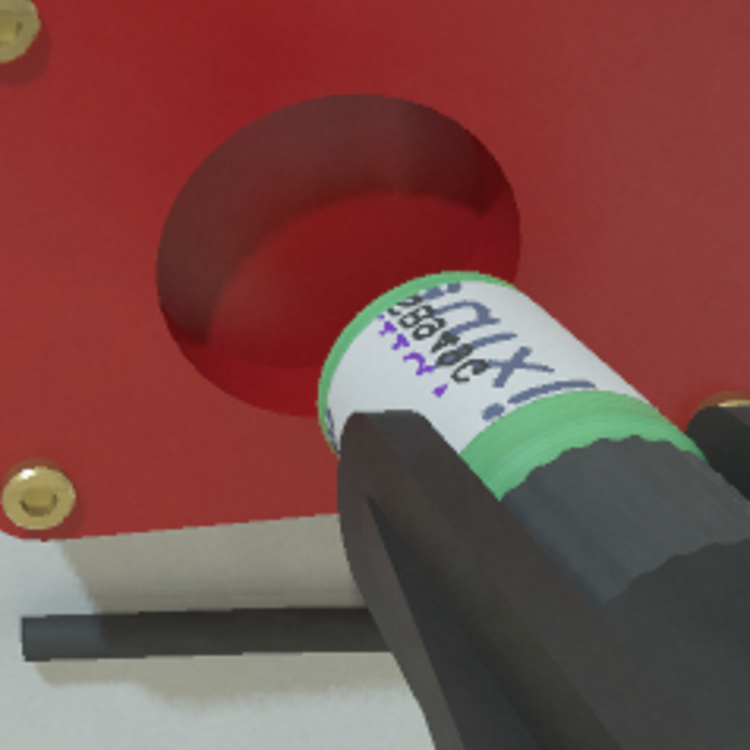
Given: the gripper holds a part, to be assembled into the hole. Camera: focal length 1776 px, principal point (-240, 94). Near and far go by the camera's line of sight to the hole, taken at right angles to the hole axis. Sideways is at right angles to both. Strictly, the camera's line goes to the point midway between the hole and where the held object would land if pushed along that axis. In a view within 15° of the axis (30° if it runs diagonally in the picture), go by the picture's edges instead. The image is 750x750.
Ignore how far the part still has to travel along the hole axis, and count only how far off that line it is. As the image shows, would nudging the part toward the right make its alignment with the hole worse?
Yes

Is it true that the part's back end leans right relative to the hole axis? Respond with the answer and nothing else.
yes

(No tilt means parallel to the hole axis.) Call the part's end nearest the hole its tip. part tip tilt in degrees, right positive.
-7

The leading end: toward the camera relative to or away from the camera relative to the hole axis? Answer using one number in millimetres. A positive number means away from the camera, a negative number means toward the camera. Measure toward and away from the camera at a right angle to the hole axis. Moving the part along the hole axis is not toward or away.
11.5

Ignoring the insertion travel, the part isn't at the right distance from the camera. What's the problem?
It's too far from the camera.
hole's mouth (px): (337, 261)
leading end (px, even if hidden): (423, 370)
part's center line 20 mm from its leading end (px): (553, 507)
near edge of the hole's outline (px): (249, 123)
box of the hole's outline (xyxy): [156, 93, 519, 417]
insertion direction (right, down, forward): [0.02, -0.36, 0.93]
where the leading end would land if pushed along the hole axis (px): (415, 356)
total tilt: 8°
